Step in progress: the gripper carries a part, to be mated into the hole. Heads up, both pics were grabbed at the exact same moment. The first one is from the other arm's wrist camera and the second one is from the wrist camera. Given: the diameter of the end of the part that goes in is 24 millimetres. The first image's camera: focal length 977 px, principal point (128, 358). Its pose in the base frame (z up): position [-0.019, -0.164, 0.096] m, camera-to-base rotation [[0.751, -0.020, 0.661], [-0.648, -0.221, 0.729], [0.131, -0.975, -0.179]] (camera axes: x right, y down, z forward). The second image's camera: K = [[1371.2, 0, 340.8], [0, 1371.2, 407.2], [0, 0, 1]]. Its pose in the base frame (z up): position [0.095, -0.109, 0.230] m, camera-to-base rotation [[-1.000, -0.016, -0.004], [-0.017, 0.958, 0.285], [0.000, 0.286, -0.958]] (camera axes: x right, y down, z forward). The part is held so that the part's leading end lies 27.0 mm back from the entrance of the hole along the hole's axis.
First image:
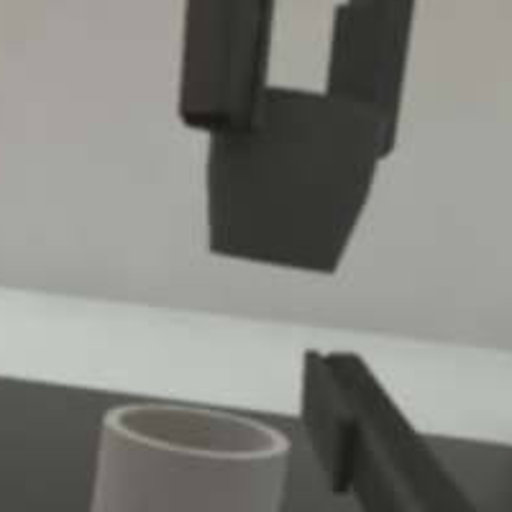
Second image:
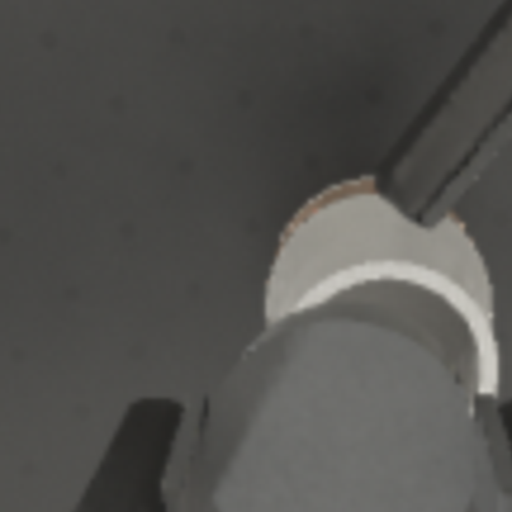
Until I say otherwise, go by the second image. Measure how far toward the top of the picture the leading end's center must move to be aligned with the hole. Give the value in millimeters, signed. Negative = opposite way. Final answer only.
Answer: -5.7

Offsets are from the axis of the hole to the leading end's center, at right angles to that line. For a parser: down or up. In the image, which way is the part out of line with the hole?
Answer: up

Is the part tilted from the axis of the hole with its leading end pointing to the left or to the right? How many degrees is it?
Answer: Right, 3°

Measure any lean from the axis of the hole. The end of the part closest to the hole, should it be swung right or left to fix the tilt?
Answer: It should be swung left.
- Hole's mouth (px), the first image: (196, 429)
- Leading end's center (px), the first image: (271, 263)
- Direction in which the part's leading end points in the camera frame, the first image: [-0.17, 0.98, 0.15]
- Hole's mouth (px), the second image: (386, 371)
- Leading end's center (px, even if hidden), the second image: (351, 386)
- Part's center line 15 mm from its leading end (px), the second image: (344, 427)
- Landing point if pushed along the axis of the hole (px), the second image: (350, 328)
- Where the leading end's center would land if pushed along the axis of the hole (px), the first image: (243, 437)
